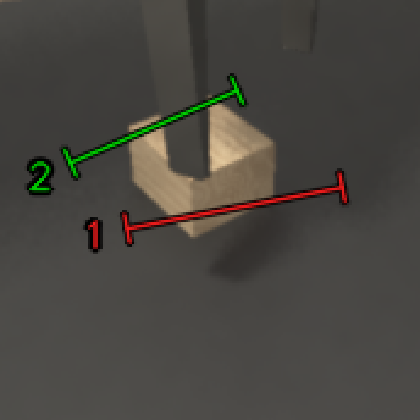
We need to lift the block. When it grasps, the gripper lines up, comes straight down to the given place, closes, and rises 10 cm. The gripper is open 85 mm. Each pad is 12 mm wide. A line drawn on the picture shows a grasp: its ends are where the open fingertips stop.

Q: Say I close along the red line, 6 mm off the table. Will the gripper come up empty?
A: Yes
